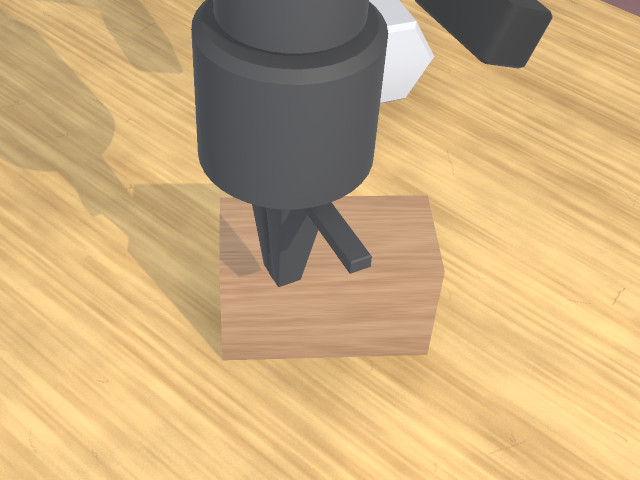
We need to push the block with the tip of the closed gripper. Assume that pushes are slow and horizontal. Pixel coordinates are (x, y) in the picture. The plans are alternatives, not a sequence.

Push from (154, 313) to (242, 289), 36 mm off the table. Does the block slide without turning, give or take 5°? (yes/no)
yes

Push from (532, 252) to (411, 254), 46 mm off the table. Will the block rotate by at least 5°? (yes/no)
no

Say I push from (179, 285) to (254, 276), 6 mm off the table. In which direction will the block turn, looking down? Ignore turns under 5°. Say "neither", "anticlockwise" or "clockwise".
clockwise

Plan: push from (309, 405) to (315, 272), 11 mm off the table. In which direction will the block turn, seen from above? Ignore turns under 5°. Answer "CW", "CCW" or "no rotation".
CW

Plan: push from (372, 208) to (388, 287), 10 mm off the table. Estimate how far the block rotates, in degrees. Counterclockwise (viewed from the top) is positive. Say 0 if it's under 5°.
-27

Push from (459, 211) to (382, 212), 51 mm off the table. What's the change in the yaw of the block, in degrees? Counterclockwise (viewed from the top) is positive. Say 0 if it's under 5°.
13

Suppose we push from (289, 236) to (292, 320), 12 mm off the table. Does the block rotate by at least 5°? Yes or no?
Yes

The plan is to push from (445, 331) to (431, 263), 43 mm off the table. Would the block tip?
No.

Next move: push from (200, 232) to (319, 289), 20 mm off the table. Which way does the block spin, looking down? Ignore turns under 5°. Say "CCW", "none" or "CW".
CCW

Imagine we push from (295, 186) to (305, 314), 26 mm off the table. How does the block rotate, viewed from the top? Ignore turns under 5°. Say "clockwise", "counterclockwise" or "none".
counterclockwise
